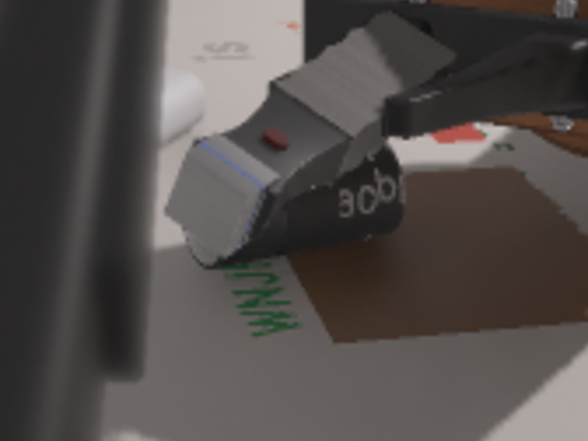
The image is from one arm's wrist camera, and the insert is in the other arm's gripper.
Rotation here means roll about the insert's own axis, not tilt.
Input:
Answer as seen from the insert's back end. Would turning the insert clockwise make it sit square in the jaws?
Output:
Yes
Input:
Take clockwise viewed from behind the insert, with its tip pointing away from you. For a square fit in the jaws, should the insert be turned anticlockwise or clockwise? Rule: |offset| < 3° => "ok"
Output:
Clockwise
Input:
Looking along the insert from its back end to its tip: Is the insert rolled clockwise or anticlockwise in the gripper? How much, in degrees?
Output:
Anticlockwise, 27.7°
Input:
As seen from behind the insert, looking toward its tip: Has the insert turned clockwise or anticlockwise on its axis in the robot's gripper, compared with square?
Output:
Anticlockwise
